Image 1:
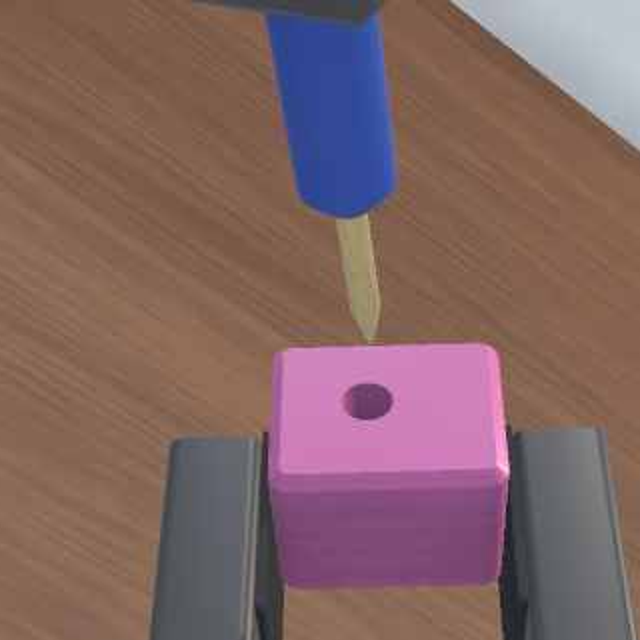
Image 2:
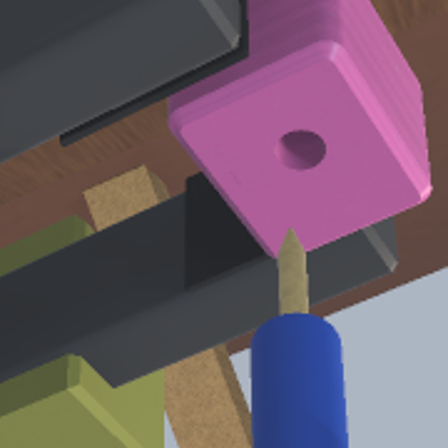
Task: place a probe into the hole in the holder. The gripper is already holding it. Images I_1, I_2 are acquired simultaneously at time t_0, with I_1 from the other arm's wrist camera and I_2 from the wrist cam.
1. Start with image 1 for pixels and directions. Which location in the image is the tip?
[370, 342]

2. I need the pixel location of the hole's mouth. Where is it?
[367, 401]

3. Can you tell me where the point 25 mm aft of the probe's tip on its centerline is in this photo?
[332, 85]

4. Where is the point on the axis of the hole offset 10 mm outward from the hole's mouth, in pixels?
[364, 321]

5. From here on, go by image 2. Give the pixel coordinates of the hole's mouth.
[300, 150]

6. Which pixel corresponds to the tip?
[290, 228]

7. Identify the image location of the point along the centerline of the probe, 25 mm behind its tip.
[299, 415]

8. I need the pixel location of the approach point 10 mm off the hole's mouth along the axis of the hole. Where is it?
[304, 224]

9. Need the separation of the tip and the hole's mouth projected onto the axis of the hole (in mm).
9.2 mm

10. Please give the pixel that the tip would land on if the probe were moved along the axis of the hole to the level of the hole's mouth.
[287, 161]

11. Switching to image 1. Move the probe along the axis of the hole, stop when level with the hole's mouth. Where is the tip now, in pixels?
[373, 414]

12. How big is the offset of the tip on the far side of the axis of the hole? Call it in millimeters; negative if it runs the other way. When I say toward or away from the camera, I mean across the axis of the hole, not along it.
-1.8

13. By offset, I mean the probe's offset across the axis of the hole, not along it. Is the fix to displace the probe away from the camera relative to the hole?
Yes

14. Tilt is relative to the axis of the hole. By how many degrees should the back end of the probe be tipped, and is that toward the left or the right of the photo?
5°, toward the right.

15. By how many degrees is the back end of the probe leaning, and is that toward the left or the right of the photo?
5°, toward the left.

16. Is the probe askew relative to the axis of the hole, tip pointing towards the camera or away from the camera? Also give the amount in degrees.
towards, 3°

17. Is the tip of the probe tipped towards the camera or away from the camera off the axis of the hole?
towards

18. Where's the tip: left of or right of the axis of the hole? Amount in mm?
right, 0.5 mm
